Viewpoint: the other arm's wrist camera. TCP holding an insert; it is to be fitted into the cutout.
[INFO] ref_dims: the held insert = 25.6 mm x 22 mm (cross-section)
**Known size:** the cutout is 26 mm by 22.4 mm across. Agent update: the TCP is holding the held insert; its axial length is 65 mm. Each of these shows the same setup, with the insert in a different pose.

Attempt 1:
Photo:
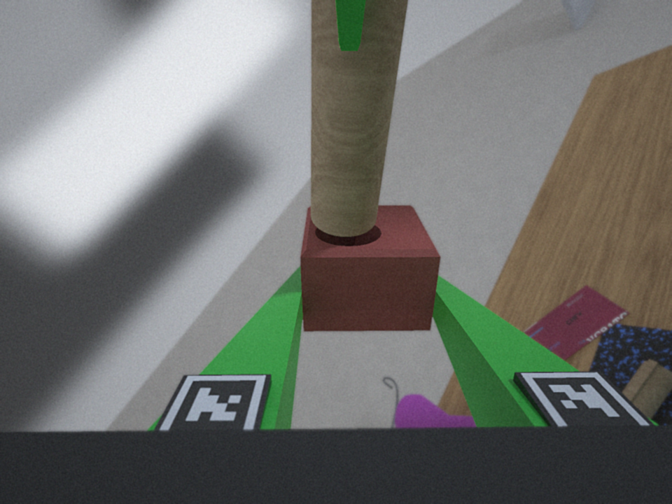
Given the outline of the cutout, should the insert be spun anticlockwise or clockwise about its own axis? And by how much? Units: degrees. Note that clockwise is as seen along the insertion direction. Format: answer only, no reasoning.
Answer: 6° anticlockwise
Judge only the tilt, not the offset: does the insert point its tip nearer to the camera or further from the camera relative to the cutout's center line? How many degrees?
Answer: 15° further
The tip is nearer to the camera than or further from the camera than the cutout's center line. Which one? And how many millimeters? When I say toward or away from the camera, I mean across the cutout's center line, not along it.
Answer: 1.3 mm further
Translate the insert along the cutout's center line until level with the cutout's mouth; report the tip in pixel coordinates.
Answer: (343, 230)
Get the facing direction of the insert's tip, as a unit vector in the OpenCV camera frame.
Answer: [-0.05, 0.74, 0.67]

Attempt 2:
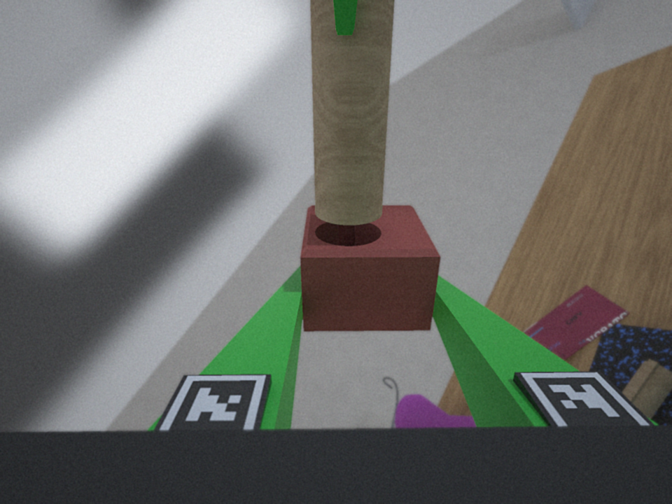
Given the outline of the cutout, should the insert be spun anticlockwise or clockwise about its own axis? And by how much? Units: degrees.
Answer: 0°
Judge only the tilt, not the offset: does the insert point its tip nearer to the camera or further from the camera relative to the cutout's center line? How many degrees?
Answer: 0°
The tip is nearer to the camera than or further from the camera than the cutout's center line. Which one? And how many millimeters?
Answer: 0.0 mm
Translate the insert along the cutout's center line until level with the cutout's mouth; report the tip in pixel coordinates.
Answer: (348, 231)
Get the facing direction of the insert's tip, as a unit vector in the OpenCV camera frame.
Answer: [0.00, 0.89, 0.45]

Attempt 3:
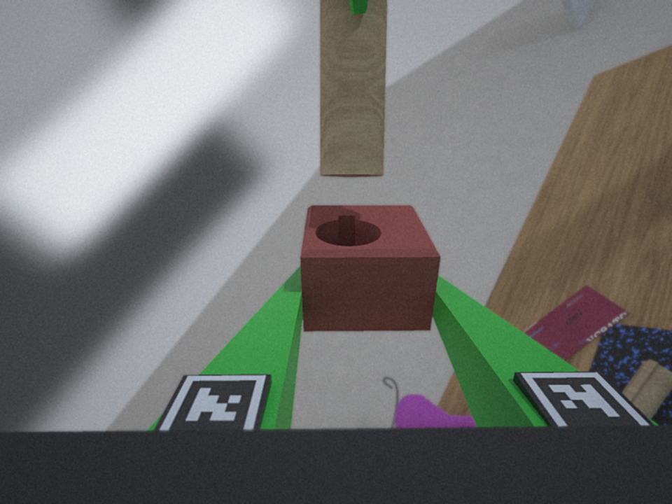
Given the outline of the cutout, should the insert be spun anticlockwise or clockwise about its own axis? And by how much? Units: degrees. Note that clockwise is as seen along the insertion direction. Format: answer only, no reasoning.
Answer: 1° anticlockwise
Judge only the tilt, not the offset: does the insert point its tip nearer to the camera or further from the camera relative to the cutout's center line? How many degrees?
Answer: 18° nearer
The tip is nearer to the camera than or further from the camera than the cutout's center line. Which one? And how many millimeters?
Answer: 12.1 mm further
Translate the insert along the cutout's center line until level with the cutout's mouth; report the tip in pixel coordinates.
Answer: (350, 218)
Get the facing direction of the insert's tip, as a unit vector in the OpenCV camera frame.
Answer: [-0.01, 0.99, 0.15]

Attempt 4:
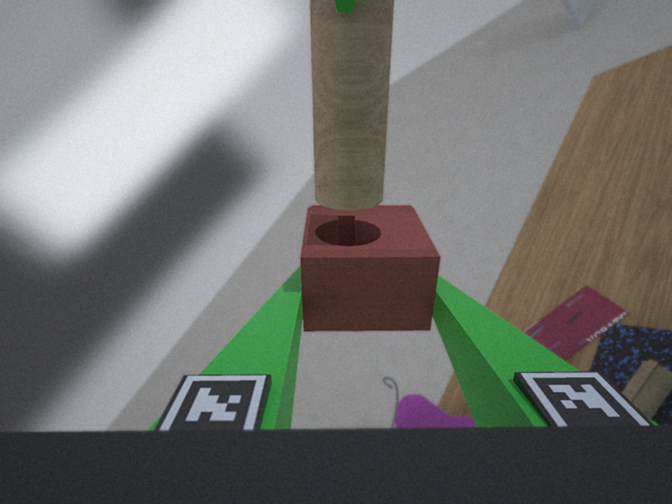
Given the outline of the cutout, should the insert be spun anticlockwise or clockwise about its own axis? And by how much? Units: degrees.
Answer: 0°
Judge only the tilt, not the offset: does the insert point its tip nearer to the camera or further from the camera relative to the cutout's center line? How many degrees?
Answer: 0°
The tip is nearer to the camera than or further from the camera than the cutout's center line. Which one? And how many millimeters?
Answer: 0.1 mm nearer
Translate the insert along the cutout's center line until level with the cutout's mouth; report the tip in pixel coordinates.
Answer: (348, 231)
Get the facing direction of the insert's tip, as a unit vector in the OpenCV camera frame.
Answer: [0.00, 0.89, 0.45]

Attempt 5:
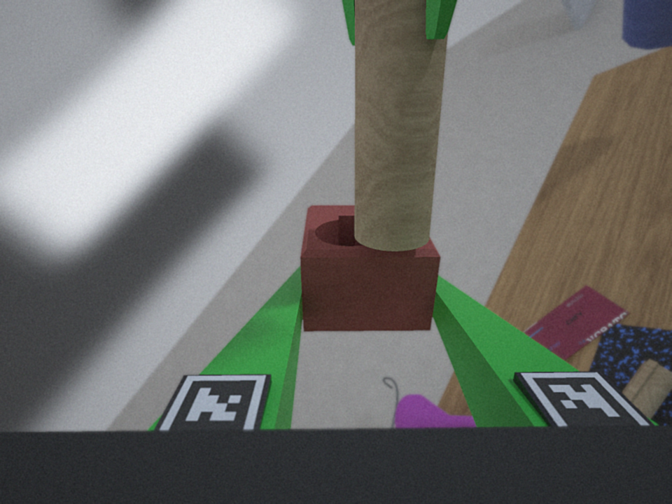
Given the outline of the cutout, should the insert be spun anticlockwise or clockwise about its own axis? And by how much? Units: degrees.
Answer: 19° clockwise
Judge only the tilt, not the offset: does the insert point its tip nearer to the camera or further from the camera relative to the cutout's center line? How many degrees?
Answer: 2° nearer
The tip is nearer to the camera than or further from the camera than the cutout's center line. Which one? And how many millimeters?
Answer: 13.9 mm nearer
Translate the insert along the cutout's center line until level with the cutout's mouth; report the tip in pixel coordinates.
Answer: (390, 252)
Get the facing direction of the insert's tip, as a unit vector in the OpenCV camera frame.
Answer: [0.02, 0.91, 0.42]

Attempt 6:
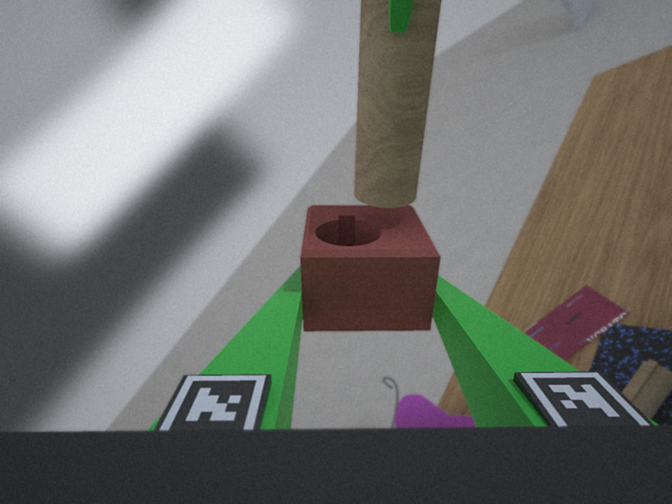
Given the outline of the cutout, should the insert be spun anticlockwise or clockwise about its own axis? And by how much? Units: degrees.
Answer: 22° clockwise
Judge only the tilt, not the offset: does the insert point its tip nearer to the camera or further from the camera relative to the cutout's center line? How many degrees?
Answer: 5° further
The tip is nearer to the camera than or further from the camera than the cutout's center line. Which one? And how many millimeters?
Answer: 12.8 mm further
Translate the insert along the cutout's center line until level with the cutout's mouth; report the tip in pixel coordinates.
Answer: (383, 218)
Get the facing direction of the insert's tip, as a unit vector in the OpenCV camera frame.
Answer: [-0.01, 0.85, 0.53]

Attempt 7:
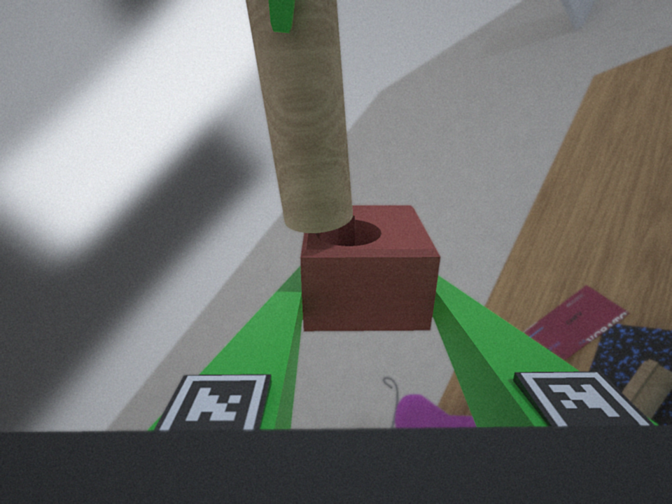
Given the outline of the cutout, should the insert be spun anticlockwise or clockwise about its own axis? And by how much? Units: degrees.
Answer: 0°
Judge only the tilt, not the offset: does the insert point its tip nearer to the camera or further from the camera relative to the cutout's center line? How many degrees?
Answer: 4° further
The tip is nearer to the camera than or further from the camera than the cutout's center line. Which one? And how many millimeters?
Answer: 4.1 mm nearer
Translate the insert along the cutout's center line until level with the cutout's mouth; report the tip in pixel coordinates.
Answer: (319, 236)
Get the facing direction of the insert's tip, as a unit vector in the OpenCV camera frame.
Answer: [0.09, 0.86, 0.51]

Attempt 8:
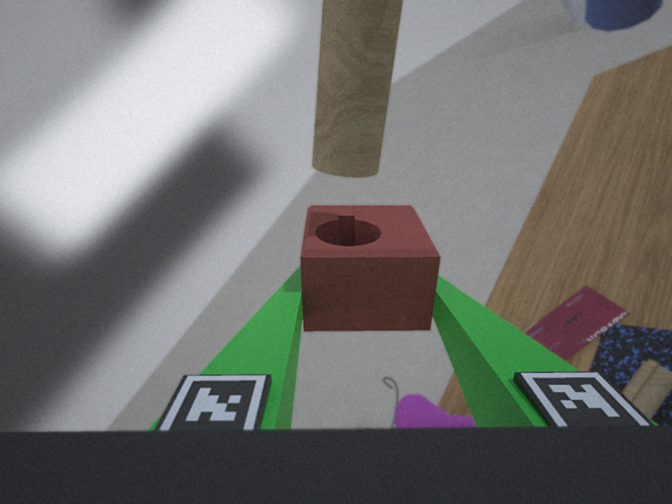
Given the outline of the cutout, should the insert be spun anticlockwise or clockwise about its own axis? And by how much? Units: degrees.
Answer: 30° clockwise
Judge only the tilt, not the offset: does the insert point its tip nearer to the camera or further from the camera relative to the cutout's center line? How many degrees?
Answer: 1° nearer
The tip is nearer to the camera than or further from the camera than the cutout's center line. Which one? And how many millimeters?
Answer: 6.5 mm further
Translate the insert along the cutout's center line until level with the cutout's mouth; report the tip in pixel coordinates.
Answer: (344, 224)
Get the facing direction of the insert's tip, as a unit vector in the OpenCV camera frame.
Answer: [-0.09, 0.89, 0.44]
